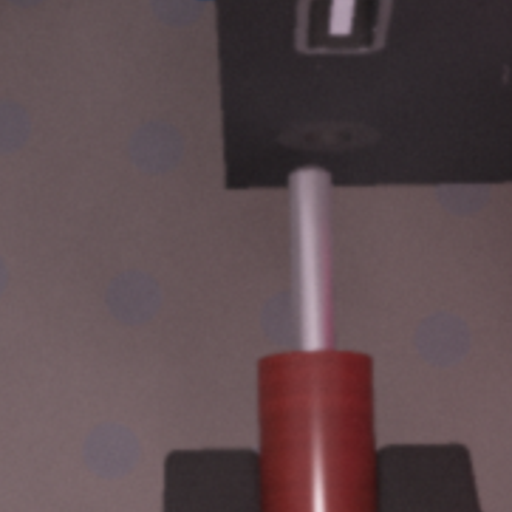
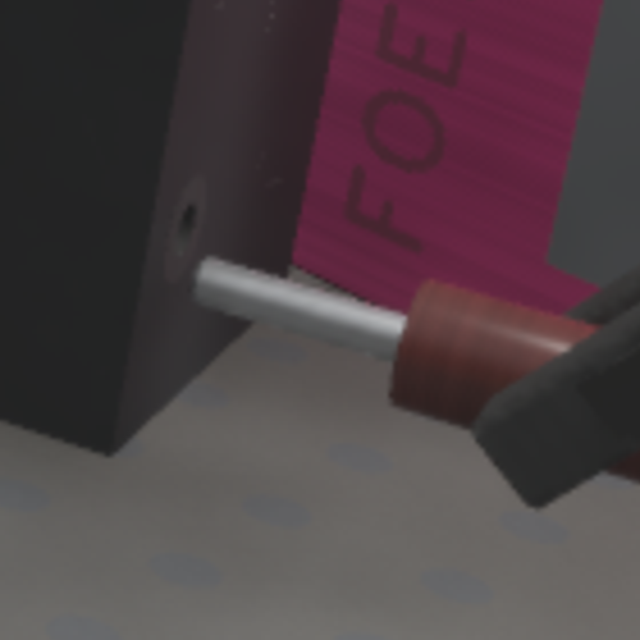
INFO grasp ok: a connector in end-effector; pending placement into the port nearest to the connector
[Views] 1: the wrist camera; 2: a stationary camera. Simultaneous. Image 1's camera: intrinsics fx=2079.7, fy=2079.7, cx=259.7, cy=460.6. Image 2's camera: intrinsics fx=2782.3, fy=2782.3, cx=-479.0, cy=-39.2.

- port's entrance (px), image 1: (328, 136)
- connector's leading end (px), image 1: (309, 169)
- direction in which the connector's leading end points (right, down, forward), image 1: [-0.02, -0.99, 0.13]
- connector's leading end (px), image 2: (196, 278)
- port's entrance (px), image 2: (185, 229)
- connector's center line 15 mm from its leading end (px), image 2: (374, 332)
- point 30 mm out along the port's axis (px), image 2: (549, 335)
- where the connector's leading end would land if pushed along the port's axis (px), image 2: (171, 271)
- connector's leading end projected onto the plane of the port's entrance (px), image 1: (309, 147)
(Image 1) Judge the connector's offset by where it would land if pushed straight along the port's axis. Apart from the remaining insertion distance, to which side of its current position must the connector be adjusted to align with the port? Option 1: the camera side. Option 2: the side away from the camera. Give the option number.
1
